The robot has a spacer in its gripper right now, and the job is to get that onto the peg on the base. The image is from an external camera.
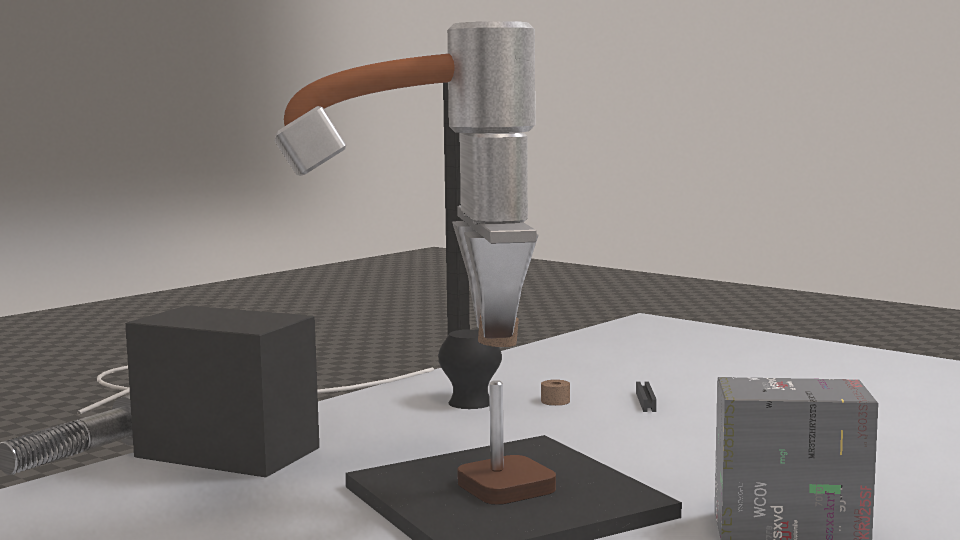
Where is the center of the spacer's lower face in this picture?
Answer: [497, 342]
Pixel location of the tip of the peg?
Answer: [496, 381]
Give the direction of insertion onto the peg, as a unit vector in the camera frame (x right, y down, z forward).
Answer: [0.01, 0.99, 0.16]
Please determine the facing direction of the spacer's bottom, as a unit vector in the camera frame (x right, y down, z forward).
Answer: [-0.08, 0.98, 0.15]
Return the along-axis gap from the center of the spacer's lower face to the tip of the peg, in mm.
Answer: 20.7 mm
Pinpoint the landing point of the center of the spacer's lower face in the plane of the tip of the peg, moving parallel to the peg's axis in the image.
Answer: [497, 381]
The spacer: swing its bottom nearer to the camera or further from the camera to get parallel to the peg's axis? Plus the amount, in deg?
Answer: 0 degrees
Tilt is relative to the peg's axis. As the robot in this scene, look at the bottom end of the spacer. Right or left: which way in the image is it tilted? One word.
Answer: left
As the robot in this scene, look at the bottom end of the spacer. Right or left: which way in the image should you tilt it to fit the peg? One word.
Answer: right
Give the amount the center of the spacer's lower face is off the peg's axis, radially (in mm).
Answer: 0.8 mm
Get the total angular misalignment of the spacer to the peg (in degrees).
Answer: 5 degrees
